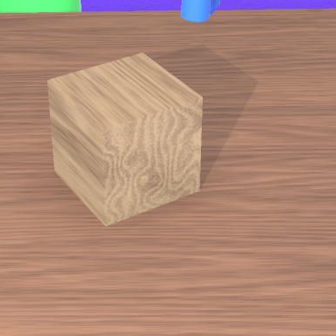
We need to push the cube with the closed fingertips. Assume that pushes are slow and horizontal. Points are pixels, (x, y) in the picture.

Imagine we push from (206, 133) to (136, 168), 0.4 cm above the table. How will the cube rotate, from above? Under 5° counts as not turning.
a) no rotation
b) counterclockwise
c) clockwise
a
